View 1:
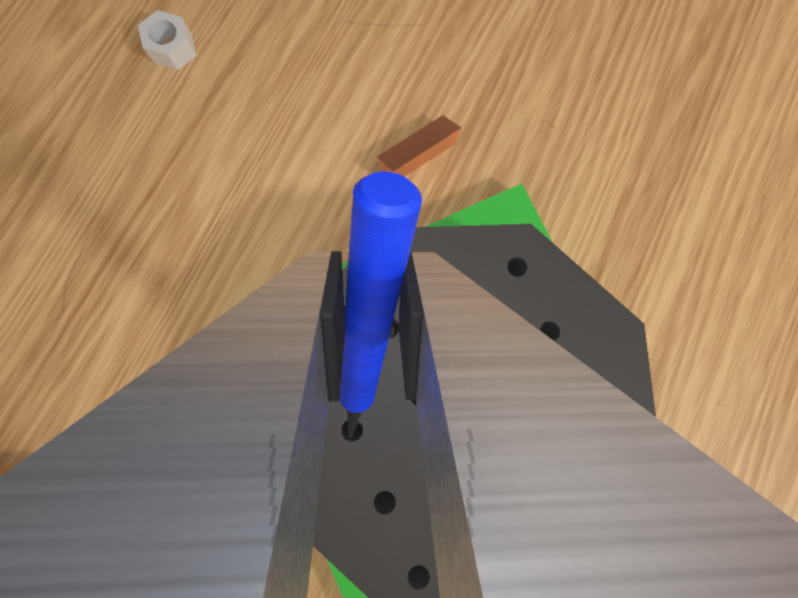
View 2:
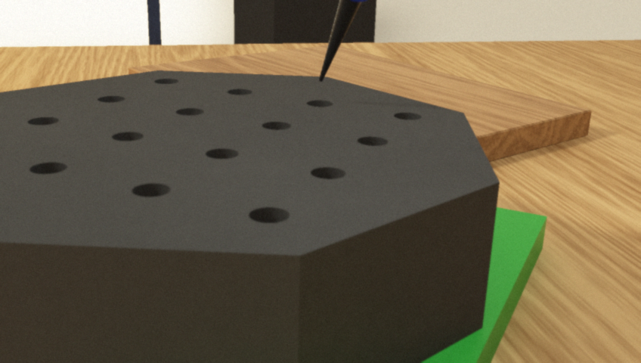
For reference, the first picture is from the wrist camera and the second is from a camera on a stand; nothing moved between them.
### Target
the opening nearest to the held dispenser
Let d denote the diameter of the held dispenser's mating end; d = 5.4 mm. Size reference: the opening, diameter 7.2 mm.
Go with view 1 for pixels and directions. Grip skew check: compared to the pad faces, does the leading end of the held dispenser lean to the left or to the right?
left
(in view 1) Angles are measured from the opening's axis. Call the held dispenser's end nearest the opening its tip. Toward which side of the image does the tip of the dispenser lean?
Left
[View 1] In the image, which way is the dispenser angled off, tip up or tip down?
Tip down
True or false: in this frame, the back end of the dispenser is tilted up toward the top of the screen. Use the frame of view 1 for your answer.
True
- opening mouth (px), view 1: (351, 430)
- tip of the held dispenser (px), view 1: (350, 434)
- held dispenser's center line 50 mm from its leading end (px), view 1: (362, 355)
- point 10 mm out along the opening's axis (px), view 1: (350, 437)
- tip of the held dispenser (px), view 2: (320, 80)
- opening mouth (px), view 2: (319, 103)
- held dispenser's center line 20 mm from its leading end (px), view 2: (342, 20)
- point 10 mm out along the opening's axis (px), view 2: (320, 66)
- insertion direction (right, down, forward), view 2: [-0.03, 0.94, 0.35]
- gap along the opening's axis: 6 mm
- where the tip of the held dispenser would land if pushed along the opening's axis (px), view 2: (319, 103)
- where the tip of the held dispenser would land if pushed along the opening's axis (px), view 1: (351, 430)
